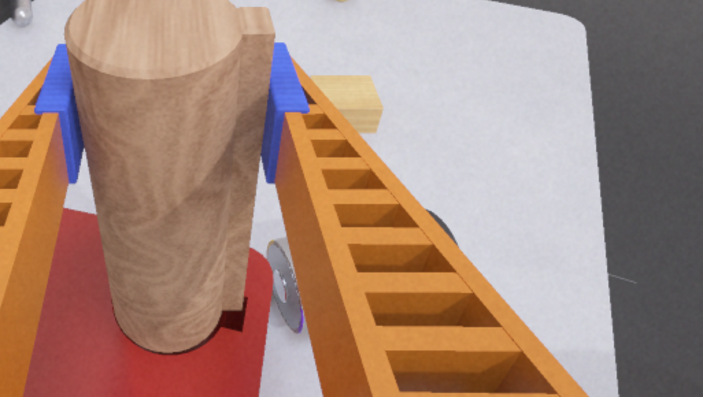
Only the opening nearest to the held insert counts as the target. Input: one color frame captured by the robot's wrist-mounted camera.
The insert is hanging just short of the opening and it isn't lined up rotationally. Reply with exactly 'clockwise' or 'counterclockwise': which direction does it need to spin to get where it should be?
clockwise
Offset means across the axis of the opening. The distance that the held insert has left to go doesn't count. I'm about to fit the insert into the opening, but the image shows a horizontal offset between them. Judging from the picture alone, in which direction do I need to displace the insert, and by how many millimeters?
Right, 0.7 mm.
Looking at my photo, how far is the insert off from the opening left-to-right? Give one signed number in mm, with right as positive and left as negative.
-0.7 mm
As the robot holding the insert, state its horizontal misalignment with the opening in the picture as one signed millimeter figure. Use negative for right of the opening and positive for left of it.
+0.7 mm
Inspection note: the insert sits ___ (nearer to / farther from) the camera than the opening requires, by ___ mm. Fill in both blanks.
Nearer to, 1.7 mm
